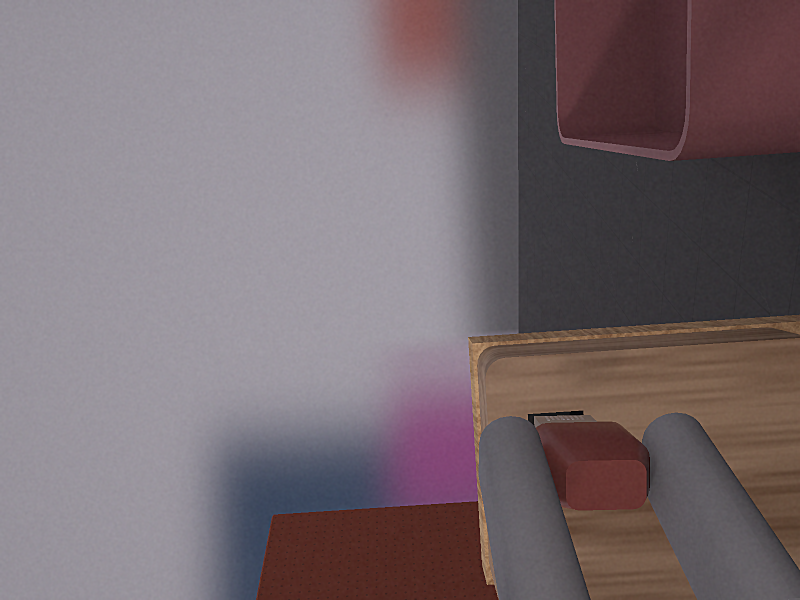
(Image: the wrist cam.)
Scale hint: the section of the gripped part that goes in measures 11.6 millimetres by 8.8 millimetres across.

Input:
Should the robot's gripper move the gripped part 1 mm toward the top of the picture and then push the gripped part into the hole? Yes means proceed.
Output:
No. That move goes the wrong way. Twist the gripped part 3 degrees anticlockwise, as seen from its back end. Move the gripped part 1 mm toward the bottom of the picture. Then slide it straight in.
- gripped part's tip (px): (562, 431)
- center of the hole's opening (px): (556, 428)
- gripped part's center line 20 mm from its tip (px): (584, 458)
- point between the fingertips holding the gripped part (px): (589, 456)
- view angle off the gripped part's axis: 18 degrees
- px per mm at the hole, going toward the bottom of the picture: 4.6
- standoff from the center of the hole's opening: 6 mm
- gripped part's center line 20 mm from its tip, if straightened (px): (584, 458)
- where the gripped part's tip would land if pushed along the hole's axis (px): (556, 424)
